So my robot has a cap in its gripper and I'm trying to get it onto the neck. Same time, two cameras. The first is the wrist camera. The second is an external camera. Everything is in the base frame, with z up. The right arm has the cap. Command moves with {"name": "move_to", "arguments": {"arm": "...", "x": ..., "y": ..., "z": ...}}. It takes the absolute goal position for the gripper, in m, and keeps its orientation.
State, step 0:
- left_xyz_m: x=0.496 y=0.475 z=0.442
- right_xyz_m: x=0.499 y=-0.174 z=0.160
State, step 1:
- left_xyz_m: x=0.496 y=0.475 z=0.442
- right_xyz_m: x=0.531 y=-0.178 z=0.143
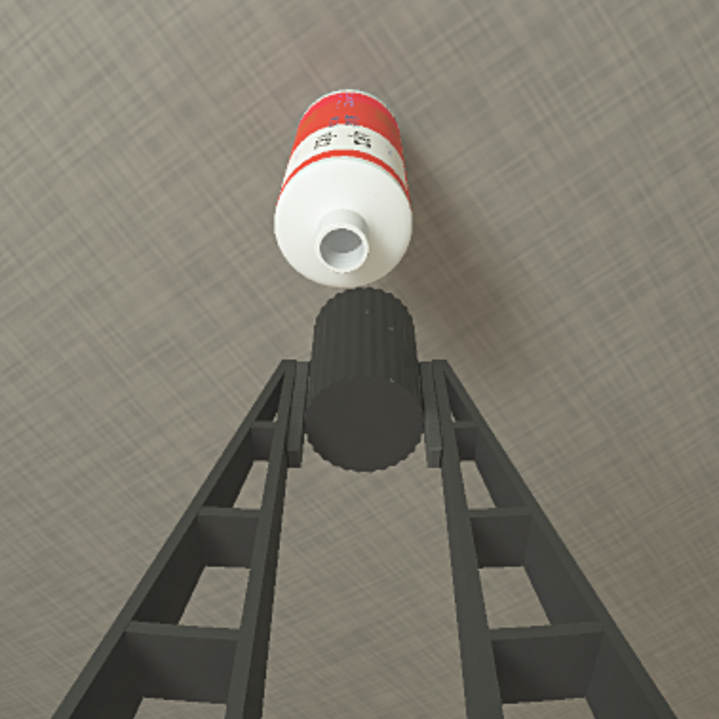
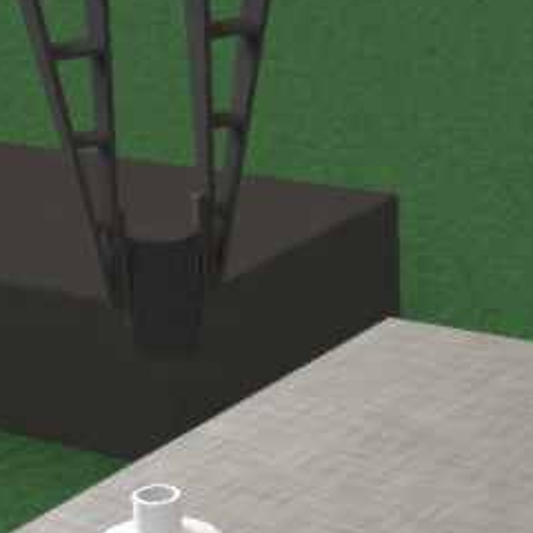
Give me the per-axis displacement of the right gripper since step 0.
x=0.032 y=-0.004 z=-0.017
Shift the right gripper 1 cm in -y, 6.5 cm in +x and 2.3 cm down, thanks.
{"name": "move_to", "arguments": {"arm": "right", "x": 0.596, "y": -0.188, "z": 0.120}}
